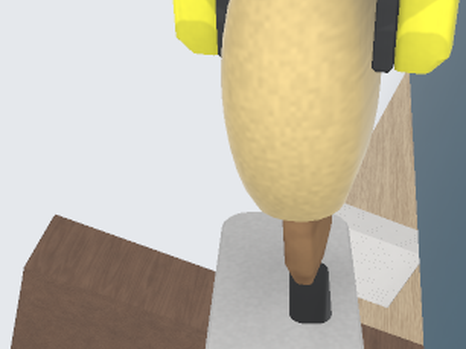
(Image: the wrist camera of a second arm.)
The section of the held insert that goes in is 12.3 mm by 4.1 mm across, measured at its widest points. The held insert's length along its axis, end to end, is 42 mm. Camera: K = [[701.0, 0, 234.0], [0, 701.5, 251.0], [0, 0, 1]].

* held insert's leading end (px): x=309, y=267
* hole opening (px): x=309, y=290
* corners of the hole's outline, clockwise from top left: x=289, y=260, x=327, y=261, x=332, y=324, x=289, y=323
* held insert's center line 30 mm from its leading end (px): x=304, y=69
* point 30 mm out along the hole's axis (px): x=316, y=90
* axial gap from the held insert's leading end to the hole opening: 1.5 mm
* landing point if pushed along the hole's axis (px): x=309, y=275

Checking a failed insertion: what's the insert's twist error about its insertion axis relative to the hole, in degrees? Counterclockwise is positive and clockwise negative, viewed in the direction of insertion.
-16.5°

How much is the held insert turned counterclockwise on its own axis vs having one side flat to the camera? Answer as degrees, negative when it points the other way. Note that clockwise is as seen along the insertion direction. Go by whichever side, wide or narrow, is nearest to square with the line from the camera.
-16.0

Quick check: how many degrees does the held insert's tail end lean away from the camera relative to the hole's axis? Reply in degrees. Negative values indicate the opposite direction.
-1.4

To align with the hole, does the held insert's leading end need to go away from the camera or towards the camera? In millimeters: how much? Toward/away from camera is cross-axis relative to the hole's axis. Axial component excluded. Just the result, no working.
towards, 3.4 mm

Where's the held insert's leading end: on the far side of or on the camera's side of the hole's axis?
far side

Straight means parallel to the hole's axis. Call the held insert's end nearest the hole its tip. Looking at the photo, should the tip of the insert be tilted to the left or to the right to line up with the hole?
To the left.
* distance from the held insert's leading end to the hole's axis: 3.4 mm
